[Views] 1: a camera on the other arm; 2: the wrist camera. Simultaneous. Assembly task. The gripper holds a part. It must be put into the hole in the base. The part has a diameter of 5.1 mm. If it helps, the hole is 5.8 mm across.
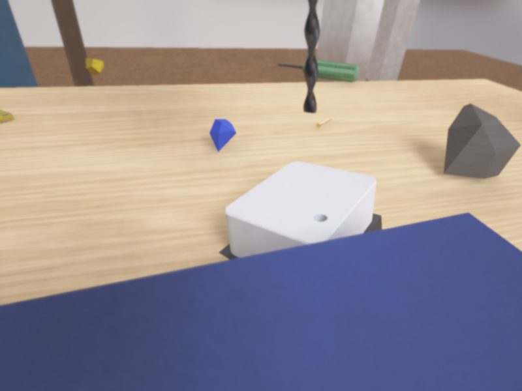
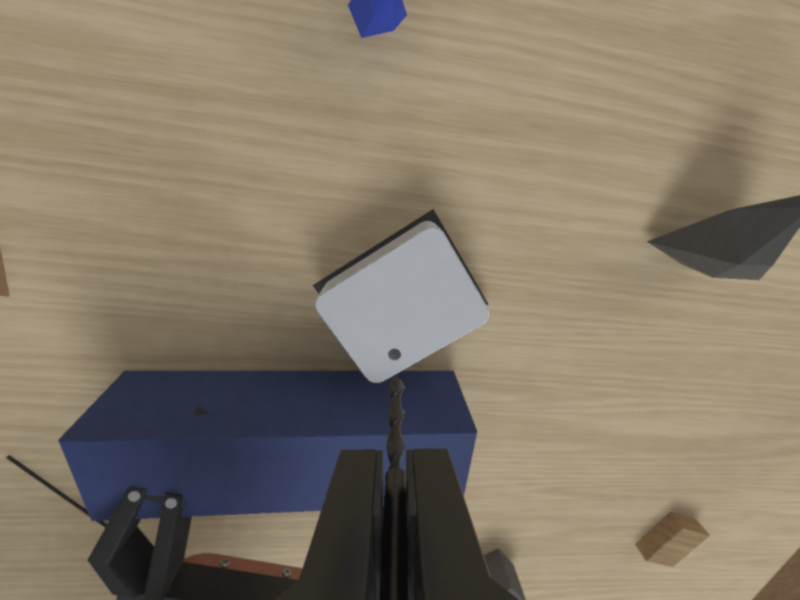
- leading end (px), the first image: (309, 111)
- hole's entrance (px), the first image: (320, 217)
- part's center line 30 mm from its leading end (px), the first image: (312, 20)
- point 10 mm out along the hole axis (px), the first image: (320, 196)
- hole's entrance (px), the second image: (394, 354)
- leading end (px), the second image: (397, 380)
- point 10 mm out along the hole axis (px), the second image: (394, 365)
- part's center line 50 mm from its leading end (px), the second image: (395, 519)
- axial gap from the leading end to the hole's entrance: 41 mm
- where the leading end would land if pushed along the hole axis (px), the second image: (396, 333)
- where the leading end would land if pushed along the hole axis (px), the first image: (309, 205)
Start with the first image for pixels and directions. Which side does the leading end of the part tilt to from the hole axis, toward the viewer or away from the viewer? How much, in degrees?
away, 5°
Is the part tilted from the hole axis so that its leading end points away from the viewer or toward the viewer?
away
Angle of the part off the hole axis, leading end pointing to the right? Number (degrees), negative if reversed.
-2
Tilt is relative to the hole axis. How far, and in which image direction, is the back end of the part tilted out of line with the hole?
2° to the right
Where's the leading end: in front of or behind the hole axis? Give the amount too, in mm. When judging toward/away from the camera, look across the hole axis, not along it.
behind, 9 mm
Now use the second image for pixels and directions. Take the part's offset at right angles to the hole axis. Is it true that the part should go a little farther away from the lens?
Yes
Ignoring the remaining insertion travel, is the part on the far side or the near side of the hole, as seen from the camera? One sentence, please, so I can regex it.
It is on the near side.
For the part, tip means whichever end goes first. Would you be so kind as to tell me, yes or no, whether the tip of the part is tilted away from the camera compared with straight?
No
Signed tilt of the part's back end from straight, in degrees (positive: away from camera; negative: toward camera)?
+5°
